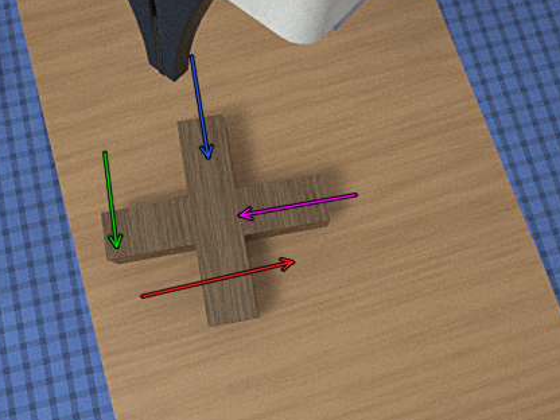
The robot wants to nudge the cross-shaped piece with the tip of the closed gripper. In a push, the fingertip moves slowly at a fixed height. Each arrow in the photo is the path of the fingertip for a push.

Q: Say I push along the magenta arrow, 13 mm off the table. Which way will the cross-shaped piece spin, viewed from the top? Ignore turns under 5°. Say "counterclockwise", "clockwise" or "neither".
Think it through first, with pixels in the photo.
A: The push goes from [355, 194] to [240, 215].
In the photo, it goes mostly left.
The center of mass is at [218, 219].
The push's line passes through the center of mass.
Pushing left, through the center of mass, slides it with almost no turn.
Answer: neither
